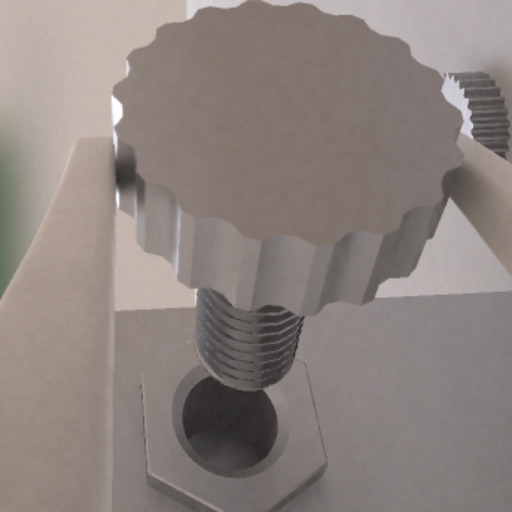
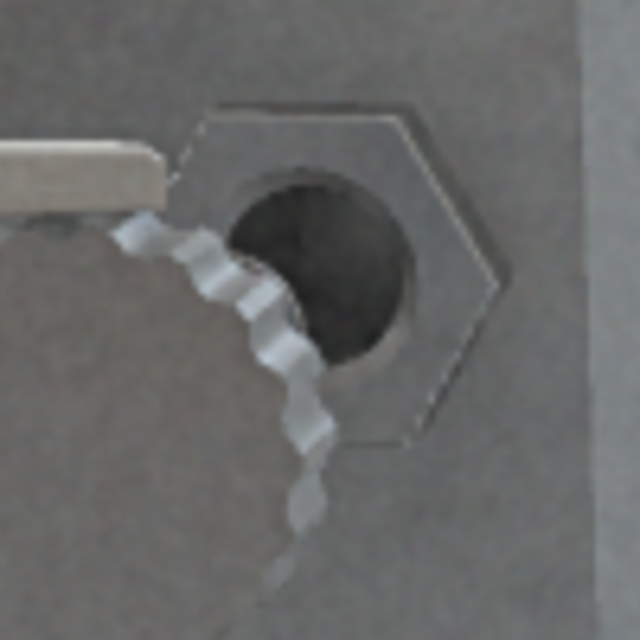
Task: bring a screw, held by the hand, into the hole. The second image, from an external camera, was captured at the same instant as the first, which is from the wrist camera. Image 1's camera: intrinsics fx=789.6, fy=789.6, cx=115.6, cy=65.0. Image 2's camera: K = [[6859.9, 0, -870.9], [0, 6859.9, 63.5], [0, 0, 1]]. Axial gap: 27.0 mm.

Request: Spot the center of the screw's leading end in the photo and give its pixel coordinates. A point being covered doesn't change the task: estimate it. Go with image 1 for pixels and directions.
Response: (243, 344)
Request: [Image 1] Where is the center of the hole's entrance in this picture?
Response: (230, 414)
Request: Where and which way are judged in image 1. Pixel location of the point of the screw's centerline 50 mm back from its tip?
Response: (281, 115)
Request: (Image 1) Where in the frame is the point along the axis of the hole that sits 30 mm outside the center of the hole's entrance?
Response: (246, 334)
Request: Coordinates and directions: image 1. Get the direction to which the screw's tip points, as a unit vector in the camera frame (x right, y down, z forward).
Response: [0.02, 0.75, 0.66]
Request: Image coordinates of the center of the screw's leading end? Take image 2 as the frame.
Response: (221, 335)
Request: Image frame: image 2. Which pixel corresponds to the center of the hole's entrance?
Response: (305, 281)
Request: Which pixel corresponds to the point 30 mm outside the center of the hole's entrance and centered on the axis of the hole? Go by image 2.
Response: (211, 343)
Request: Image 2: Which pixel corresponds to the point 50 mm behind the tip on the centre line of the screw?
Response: (76, 454)
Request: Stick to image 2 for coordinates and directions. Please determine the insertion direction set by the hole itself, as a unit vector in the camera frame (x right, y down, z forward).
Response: [0.43, -0.16, 0.89]
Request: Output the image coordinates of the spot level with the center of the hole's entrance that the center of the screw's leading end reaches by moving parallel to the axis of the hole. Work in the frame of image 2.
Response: (305, 279)
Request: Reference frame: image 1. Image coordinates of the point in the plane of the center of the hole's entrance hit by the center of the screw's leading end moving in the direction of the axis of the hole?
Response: (230, 415)
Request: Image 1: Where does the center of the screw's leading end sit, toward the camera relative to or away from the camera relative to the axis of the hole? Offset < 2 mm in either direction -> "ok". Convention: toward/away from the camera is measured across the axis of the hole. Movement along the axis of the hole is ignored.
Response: ok
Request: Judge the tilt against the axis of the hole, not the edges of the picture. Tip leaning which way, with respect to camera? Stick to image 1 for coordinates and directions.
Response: Toward the camera.
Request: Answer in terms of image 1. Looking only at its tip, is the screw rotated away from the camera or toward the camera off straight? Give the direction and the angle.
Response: Toward the camera, 2.8°
